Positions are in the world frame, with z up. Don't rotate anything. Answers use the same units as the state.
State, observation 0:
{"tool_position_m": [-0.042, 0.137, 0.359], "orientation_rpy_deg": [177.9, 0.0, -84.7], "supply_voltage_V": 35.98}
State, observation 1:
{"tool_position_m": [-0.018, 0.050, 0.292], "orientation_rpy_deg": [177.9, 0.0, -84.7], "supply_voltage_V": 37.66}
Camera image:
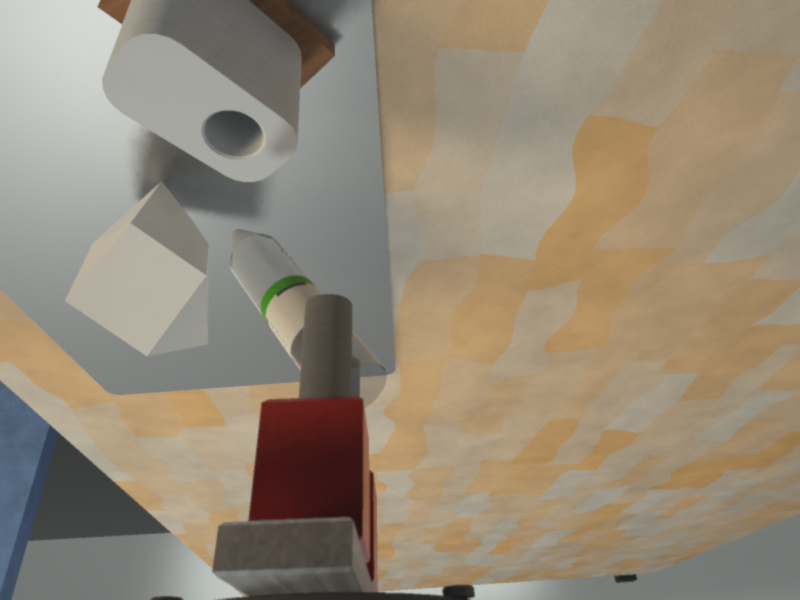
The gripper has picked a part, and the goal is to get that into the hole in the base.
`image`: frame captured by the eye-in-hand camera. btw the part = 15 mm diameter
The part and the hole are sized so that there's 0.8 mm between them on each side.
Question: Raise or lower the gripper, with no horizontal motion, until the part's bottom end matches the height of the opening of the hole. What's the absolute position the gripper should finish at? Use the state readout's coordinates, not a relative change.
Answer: [-0.018, 0.050, 0.269]
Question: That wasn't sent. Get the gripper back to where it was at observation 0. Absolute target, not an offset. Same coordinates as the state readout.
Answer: [-0.042, 0.137, 0.359]
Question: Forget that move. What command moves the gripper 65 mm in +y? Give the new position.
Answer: [-0.018, 0.115, 0.292]
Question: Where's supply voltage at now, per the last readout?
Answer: 37.66 V
